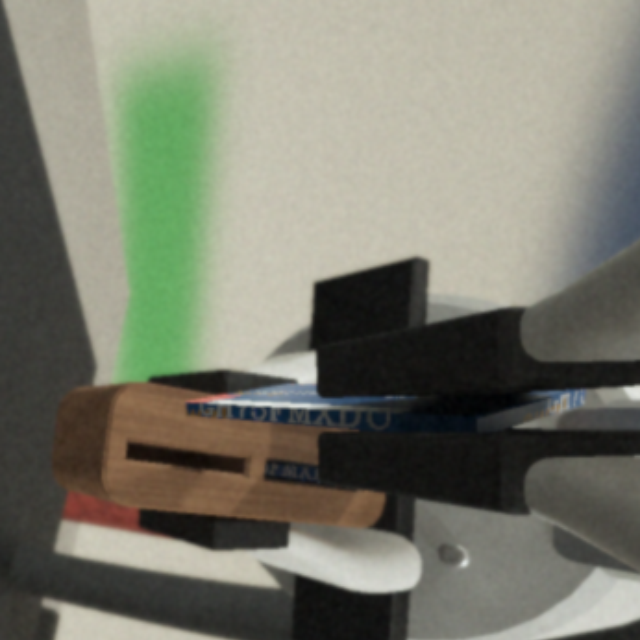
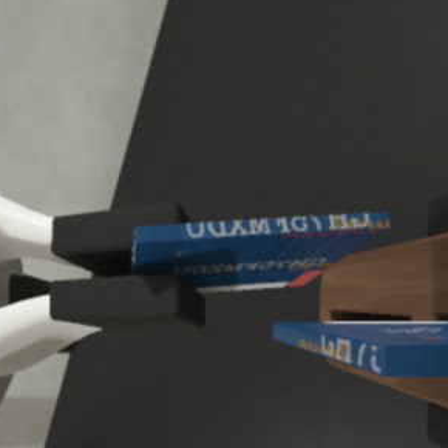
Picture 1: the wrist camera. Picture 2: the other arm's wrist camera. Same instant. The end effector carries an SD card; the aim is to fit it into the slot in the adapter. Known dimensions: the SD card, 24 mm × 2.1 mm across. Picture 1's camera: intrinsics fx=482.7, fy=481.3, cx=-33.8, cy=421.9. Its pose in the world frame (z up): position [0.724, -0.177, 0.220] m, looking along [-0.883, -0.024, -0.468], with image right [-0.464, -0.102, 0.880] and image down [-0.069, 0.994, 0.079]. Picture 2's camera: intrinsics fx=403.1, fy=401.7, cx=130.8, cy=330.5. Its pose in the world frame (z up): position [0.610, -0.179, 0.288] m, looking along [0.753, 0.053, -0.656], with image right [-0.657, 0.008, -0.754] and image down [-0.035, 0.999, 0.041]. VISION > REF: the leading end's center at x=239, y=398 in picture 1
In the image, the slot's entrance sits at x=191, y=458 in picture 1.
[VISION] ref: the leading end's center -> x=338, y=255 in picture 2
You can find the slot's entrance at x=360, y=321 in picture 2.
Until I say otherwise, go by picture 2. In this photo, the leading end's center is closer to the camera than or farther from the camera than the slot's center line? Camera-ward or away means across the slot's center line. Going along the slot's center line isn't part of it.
closer
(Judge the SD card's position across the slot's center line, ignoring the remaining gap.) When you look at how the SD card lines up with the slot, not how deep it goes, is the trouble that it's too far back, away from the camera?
No
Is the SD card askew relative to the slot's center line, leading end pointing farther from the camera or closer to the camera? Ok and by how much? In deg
6 degrees farther
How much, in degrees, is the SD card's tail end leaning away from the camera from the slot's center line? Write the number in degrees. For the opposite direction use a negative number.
-6
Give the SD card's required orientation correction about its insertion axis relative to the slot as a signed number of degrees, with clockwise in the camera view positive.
16°
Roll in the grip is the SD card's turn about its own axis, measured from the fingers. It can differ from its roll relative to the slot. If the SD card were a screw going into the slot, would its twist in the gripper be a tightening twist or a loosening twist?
It would be a loosening twist of 7 degrees.
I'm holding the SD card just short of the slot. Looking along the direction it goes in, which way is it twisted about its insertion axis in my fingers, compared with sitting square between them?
Counterclockwise
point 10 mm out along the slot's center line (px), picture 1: x=241, y=464
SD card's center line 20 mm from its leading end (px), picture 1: x=390, y=404
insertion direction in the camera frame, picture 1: [-0.31, -0.01, 0.95]
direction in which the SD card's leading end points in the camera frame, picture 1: [-0.40, -0.08, 0.91]
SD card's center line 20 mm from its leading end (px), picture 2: x=210, y=263
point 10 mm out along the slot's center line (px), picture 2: x=298, y=322
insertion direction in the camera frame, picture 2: [1.00, -0.01, -0.05]
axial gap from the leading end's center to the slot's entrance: 5.3 mm
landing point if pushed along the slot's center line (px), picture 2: x=373, y=254
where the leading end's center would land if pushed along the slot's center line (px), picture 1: x=213, y=399
